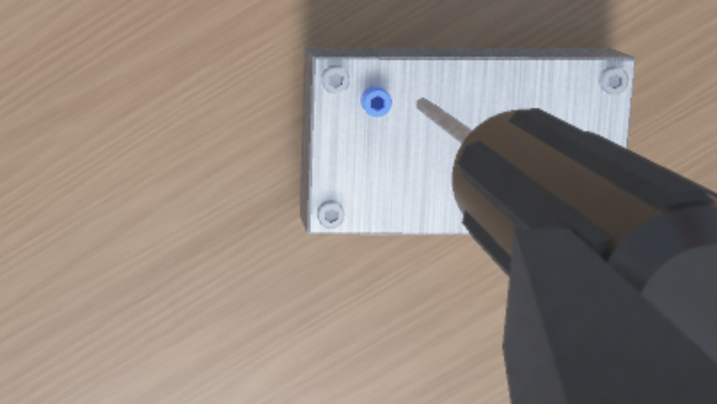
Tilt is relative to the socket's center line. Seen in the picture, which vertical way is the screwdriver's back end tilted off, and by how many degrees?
Up, 3°
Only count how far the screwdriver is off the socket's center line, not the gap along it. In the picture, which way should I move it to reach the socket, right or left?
left
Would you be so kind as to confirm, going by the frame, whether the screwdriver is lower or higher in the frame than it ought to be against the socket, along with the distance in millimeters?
Higher, 6.9 mm
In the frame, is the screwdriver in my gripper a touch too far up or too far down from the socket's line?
up
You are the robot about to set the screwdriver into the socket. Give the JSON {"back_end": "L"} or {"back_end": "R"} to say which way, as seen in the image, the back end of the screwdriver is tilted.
{"back_end": "L"}
